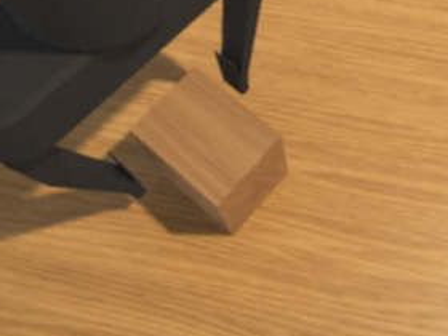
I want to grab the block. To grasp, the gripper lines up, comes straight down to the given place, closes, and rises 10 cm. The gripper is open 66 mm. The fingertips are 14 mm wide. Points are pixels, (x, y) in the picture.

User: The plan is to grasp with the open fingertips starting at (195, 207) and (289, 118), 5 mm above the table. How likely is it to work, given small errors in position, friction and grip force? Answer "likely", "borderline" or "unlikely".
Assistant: borderline
